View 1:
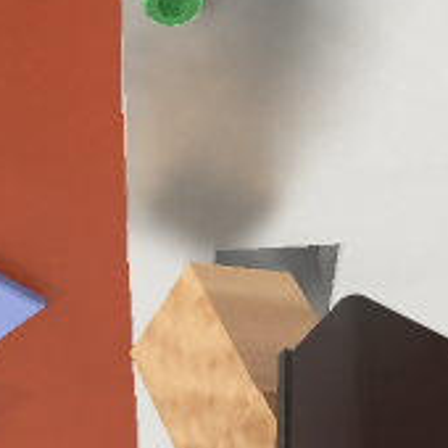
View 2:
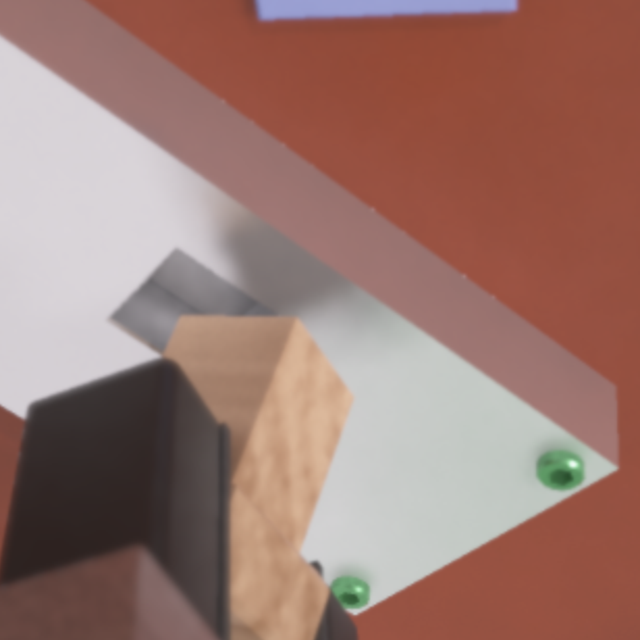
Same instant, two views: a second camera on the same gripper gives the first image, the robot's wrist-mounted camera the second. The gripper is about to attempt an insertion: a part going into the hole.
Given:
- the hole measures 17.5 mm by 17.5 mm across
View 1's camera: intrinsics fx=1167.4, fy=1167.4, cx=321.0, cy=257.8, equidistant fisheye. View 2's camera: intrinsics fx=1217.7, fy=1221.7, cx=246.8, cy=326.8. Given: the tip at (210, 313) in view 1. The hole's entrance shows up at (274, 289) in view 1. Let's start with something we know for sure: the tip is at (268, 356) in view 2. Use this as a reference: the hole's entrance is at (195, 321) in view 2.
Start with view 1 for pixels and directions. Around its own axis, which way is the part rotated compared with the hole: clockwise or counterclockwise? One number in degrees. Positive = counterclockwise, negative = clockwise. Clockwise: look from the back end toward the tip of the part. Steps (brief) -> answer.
Across its tip, its midline runs from (181, 355) to (241, 267)
Matched to the hole, that would run from (209, 351) to (212, 270)
So it's rolled about 30° clockwise
Final answer: -30
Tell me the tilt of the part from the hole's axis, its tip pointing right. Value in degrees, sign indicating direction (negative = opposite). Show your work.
Tip at (210, 313)
20 mm back along its center line: (271, 428)
If it were straight, that would be at (226, 438)
The difference has a component of 46.5 px right
At about 8.02 px/mm, that's 46.5 / 8.02 = 5.8 mm
Its back end leans asin(5.8 / 20) = 17° that way, so its tip points left
Final answer: -17
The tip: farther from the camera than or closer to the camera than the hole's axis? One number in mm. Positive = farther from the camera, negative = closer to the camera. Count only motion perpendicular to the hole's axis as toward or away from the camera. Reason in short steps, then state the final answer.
View 1: tip at (210, 313), hole at (274, 289)
View 2: tip at (268, 356), hole at (195, 321)
Let g be the gap along the axis, d the offset away from view 1's camera, and s the offset to the right in view 1
s ≈ -9.3 mm
In view 1 it looks 1.7 mm out along the axis: 0.78 g + 0.62 d + 0.02 s = 1.7
In view 2 it looks 10.1 mm across the axis (right is positive): -0.97 d - 0.24 s = 10.1
Solving: g = 8.9 mm, d = -8.1 mm
Final answer: -8.1
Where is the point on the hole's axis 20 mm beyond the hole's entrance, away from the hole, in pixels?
(293, 403)
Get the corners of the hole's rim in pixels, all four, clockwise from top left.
(216, 252), (340, 246), (327, 322), (212, 329)
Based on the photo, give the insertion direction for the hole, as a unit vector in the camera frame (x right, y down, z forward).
[-0.15, -0.75, 0.64]
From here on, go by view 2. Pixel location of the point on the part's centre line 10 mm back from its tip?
(241, 424)
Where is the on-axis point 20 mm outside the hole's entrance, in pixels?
(159, 432)
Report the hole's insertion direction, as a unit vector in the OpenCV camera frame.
[0.19, -0.69, 0.70]
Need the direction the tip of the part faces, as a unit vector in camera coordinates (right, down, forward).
[0.34, -0.81, 0.48]
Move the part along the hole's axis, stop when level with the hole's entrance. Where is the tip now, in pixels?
(280, 308)
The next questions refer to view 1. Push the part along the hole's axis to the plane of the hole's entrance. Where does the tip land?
(204, 262)
